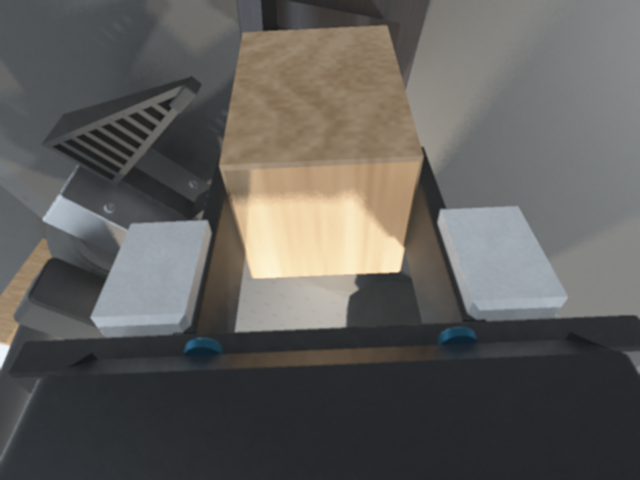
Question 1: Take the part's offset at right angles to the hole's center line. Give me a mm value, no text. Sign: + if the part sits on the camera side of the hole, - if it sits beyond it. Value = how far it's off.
-1.2
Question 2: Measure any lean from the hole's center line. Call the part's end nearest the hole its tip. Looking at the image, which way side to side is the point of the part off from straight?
Left
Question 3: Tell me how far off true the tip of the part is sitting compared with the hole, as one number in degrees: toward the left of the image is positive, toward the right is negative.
13°
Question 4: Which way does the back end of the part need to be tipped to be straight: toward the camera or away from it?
The back end needs to be tipped away from the camera.
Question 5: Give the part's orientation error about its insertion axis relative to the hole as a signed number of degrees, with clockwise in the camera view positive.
-6°
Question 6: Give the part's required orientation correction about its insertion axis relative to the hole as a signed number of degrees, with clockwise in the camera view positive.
6°
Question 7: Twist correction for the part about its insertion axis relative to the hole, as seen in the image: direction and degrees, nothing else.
clockwise 6°
